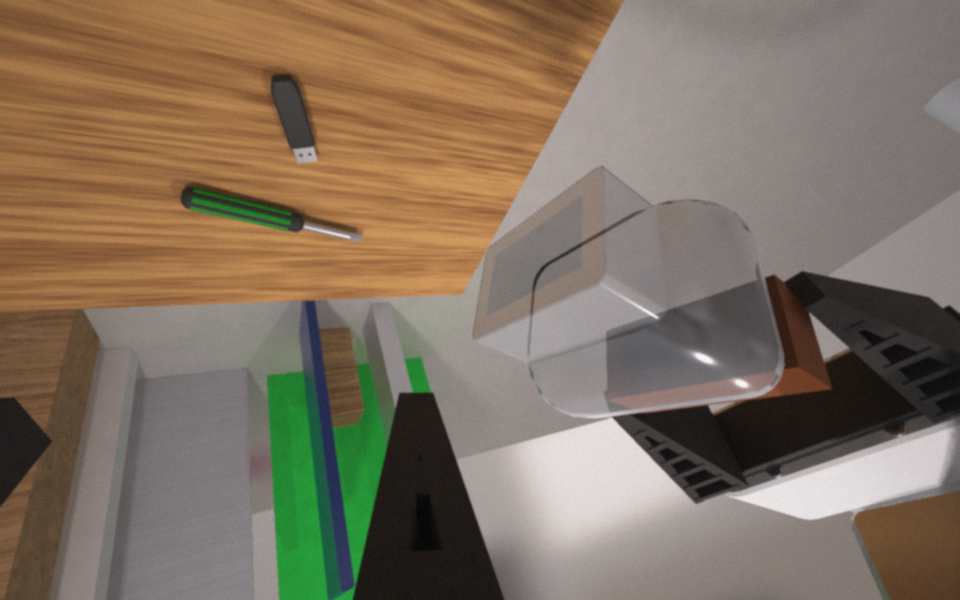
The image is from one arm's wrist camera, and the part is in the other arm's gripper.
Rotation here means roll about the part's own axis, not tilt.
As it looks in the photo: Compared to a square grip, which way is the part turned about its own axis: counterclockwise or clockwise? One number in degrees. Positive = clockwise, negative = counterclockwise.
19

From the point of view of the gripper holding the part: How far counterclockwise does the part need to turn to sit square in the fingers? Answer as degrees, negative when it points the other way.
-19
